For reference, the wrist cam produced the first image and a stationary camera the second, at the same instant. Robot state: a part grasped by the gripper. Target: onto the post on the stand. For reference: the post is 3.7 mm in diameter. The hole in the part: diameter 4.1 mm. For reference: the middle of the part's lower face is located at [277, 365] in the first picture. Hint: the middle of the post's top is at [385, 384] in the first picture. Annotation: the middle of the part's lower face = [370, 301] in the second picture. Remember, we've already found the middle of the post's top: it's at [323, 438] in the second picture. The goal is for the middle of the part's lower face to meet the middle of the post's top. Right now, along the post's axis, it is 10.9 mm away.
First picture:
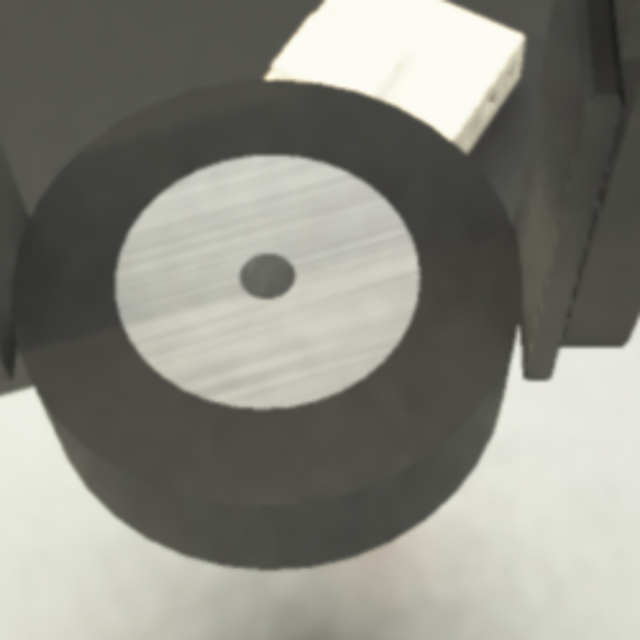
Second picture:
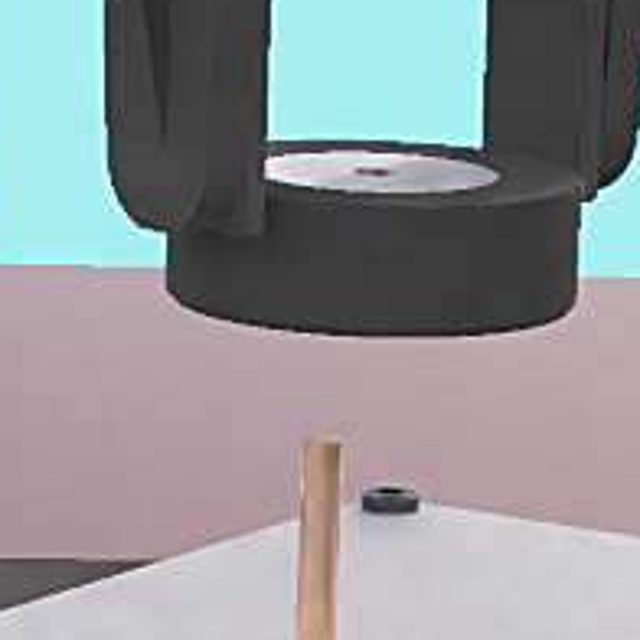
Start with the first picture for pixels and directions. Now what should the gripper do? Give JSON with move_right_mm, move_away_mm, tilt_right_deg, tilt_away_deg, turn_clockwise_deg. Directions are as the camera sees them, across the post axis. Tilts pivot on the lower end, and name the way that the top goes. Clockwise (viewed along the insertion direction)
{"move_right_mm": 9.3, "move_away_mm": 4.5, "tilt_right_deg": 0, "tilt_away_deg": 0, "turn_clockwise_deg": 0}

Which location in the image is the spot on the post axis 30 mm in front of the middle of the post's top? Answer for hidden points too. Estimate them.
[393, 153]

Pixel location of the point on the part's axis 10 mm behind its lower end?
[269, 291]

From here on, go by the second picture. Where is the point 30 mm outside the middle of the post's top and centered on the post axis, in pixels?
[335, 107]

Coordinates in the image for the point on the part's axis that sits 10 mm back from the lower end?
[374, 192]

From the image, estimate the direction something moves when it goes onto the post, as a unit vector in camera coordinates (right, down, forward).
[-0.03, 0.97, 0.23]

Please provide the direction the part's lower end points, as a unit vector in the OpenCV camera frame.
[-0.03, 0.97, 0.23]

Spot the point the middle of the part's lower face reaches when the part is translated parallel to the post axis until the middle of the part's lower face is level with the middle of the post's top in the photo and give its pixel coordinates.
[365, 419]

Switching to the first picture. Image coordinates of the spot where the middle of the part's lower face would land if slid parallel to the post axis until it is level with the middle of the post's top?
[285, 431]
